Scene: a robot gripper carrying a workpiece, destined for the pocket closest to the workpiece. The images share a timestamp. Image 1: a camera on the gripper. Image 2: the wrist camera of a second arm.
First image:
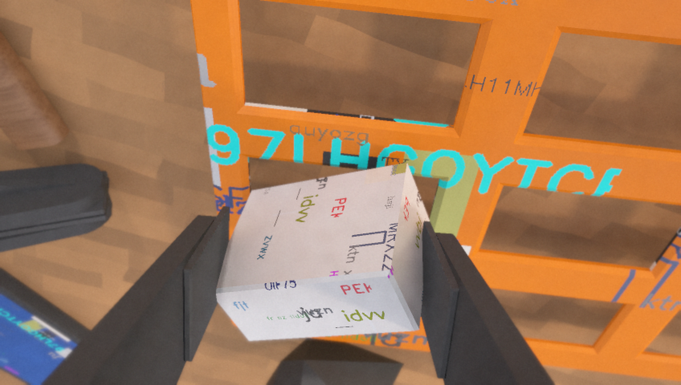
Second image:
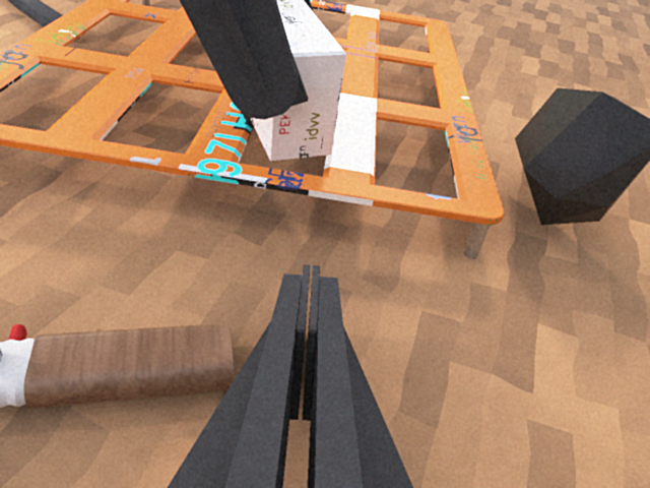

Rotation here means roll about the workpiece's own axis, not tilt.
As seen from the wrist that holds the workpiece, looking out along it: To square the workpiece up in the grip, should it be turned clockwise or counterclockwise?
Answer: Clockwise
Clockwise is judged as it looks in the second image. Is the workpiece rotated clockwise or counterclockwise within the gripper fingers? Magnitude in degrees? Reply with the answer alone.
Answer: Counterclockwise, 26°
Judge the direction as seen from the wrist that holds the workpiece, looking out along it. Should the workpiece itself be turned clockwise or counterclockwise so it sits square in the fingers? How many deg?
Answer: Clockwise, 26°
